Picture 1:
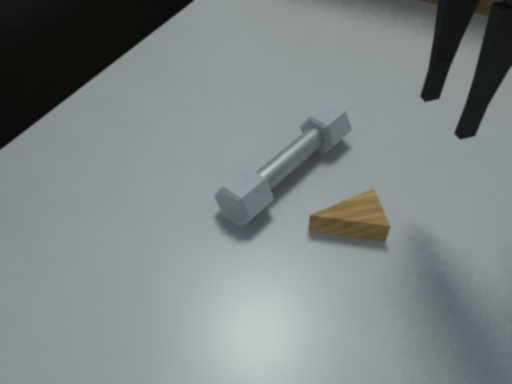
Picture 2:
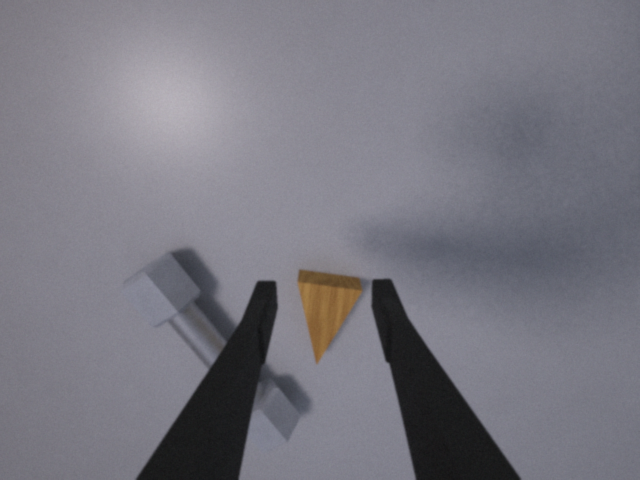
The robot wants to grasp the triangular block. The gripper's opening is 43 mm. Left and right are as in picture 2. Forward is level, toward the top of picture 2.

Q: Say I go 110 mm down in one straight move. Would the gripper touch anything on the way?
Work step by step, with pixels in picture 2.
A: Path of the gripper's tip: [324, 294] to [323, 227]
Height above the table: 121 mm to 11 mm
Nothing is in the way.
Answer: No
